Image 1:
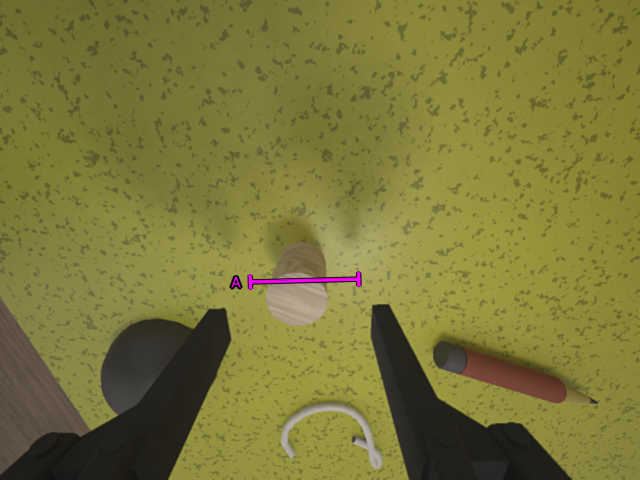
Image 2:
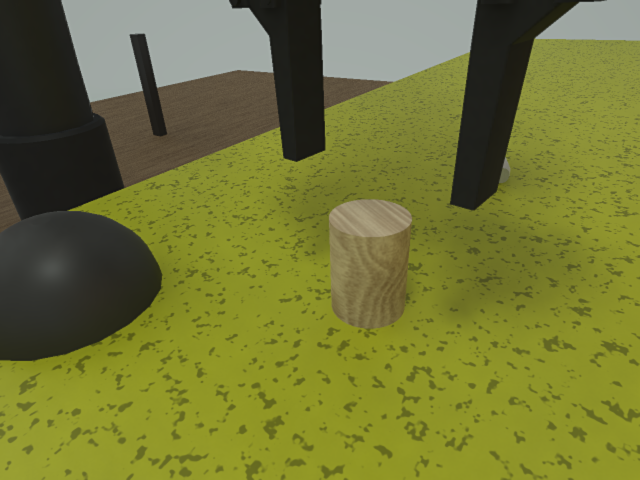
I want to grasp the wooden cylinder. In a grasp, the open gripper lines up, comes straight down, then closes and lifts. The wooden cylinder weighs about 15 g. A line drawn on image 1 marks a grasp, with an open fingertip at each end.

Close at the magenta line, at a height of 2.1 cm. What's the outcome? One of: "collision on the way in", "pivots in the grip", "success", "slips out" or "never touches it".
success
